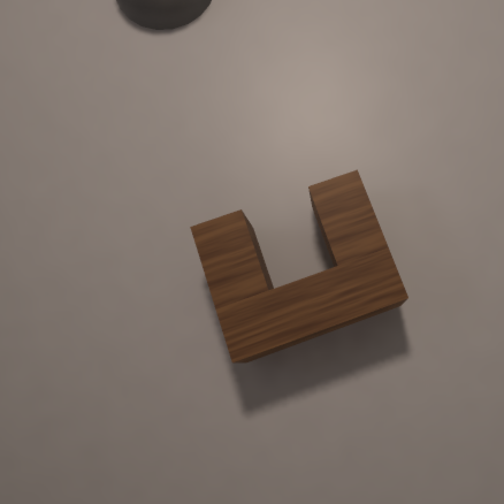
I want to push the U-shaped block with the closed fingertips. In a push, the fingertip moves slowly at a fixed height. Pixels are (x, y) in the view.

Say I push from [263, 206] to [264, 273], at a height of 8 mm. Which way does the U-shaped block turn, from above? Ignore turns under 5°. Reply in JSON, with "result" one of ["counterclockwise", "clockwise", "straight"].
{"result": "counterclockwise"}

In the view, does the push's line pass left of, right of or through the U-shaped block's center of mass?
Left of it

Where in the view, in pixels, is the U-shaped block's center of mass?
[303, 276]

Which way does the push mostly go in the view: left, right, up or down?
down
